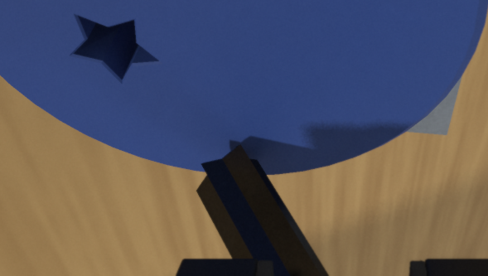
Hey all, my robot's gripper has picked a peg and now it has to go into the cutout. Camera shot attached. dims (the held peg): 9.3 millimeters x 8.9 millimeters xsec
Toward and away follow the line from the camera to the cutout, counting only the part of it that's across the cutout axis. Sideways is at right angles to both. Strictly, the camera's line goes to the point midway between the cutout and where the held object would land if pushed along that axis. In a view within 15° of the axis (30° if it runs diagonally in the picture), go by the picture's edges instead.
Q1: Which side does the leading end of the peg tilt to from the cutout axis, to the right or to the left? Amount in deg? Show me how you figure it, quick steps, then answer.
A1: Leading end at (224, 167)
10 mm back along its center line: (257, 224)
If it were straight, that would be at (208, 229)
The difference has a component of 44.4 px to the right
At about 7.77 px/mm, that's 44.4 / 7.77 = 5.7 mm
Its rear end leans asin(5.7 / 10) = 35° that way, so its leading end points to the left
Answer: 35° left
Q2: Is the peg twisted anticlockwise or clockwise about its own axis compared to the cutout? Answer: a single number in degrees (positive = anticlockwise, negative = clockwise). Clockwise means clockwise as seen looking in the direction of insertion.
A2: 6
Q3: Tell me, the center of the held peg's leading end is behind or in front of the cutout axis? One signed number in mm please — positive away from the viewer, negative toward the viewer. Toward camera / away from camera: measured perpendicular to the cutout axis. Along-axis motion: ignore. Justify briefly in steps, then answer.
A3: Leading end at (224, 167), cutout at (112, 48)
Gap along the axis ≈ 2.7 mm
Pushed straight in, it lands at (227, 151)
Its miss has a component of 63.9 px away from the viewer
Scale that way ≈ 4.99 px/mm
Offset = 63.9 / 4.99 = 12.8 mm
Answer: 12.8
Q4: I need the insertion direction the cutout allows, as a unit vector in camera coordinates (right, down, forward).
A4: [0.07, -0.69, 0.72]
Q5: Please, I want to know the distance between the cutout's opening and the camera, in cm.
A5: 8.3 cm
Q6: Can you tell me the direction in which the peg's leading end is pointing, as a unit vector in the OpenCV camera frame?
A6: [-0.52, -0.66, 0.54]
